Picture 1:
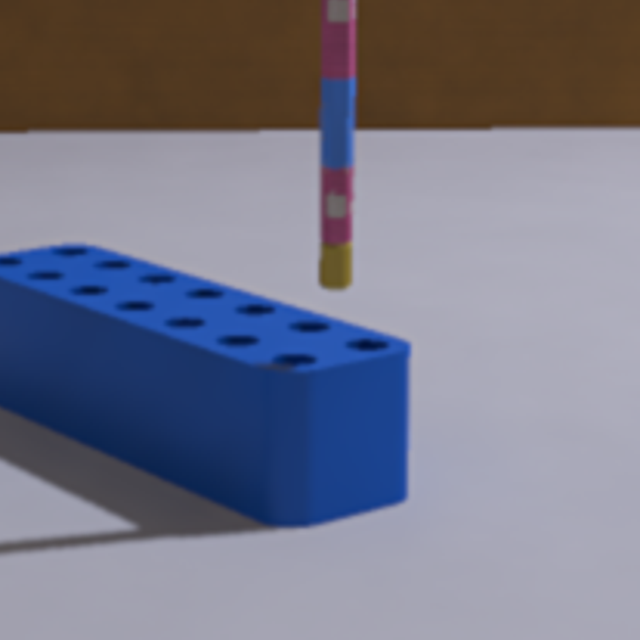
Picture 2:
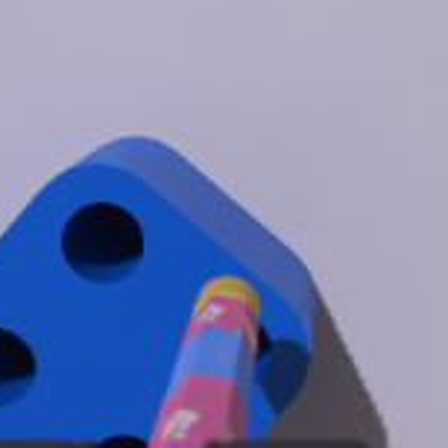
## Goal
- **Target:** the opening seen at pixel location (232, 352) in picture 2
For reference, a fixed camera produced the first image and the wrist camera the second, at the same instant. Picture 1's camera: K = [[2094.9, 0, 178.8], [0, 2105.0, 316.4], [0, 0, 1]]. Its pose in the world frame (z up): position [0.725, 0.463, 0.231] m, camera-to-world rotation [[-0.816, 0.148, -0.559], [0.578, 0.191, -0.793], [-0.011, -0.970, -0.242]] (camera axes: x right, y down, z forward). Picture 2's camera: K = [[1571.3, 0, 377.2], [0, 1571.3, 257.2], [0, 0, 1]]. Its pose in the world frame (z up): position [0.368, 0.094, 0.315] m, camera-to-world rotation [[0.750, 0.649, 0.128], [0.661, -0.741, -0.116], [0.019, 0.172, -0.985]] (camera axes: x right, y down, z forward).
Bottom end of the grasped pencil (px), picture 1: [335, 287]
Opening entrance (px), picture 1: [294, 359]
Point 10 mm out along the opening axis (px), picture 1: [294, 323]
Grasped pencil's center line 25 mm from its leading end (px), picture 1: [336, 193]
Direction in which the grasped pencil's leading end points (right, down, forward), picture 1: [0.01, 0.96, 0.27]
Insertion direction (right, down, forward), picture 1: [0.01, 0.97, 0.24]
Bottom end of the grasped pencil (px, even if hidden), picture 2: [228, 306]
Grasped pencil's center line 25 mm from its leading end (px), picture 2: [219, 347]
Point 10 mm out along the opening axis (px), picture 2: [227, 368]
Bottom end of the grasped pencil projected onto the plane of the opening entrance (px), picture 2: [239, 278]
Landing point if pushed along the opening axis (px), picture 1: [335, 363]
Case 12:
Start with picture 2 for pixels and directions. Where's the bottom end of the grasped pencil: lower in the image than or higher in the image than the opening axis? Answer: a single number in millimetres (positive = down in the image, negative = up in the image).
-11.2
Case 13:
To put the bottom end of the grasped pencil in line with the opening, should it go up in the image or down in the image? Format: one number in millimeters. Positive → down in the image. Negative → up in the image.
+11.2
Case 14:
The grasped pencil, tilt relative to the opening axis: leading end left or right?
Left
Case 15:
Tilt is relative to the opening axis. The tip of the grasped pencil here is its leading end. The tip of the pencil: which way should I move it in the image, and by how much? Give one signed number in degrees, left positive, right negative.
-2°
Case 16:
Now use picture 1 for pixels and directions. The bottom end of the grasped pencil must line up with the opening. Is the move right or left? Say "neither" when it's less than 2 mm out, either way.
Left
